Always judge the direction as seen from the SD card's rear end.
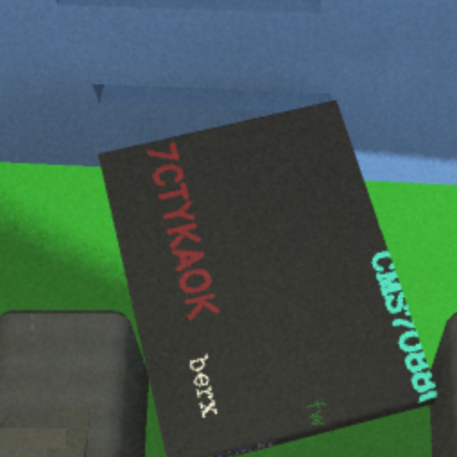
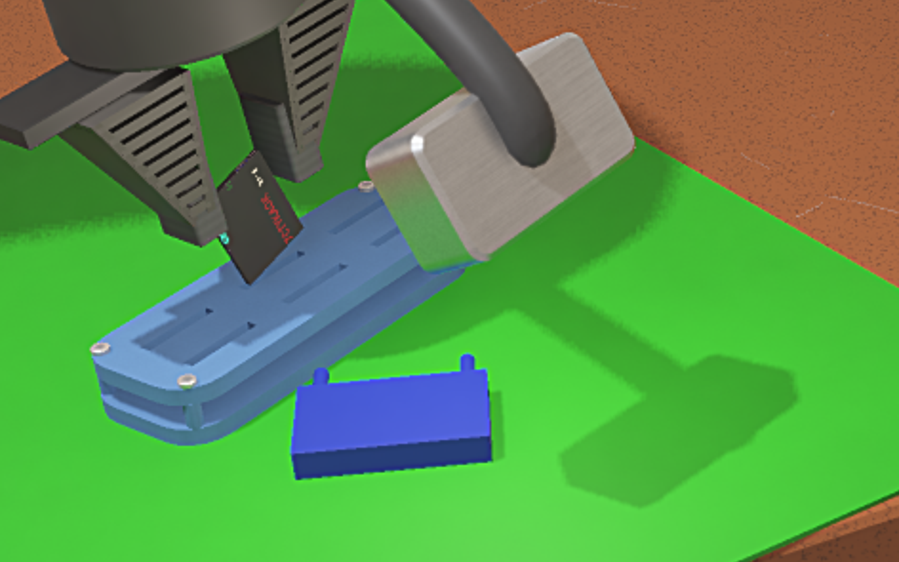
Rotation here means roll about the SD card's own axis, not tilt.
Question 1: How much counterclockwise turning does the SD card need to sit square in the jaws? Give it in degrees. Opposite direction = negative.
0
